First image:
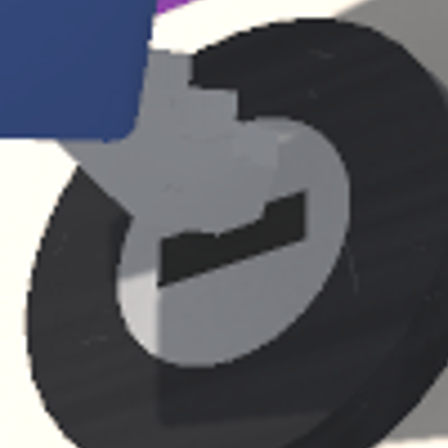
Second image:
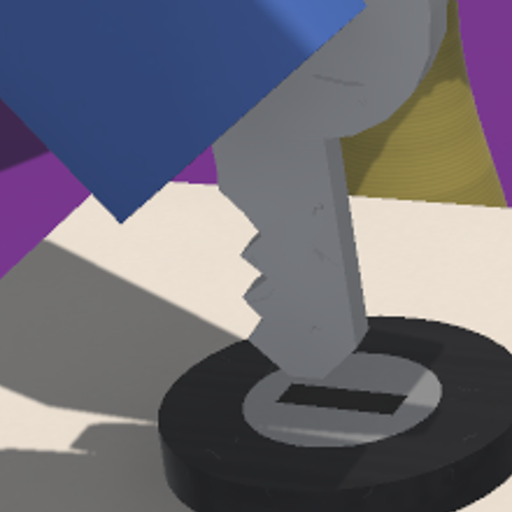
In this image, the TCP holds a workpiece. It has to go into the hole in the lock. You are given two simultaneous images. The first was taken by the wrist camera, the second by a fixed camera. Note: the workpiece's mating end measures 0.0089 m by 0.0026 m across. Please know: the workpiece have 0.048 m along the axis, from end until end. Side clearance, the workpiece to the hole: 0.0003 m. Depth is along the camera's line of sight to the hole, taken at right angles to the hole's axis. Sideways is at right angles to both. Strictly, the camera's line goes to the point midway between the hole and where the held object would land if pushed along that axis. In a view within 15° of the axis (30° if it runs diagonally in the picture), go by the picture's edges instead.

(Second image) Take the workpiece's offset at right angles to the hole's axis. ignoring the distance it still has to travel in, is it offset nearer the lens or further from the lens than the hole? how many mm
further from the lens, 0.9 mm
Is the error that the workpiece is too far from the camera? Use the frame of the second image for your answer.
Yes
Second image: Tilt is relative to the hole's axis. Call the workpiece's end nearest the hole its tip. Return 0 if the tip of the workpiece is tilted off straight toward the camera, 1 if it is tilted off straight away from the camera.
1
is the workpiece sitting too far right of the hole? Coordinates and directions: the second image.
no
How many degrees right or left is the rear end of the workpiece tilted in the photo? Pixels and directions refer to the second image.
2.7° left.
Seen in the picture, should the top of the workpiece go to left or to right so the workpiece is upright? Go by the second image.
right
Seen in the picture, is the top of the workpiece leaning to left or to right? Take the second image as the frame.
left
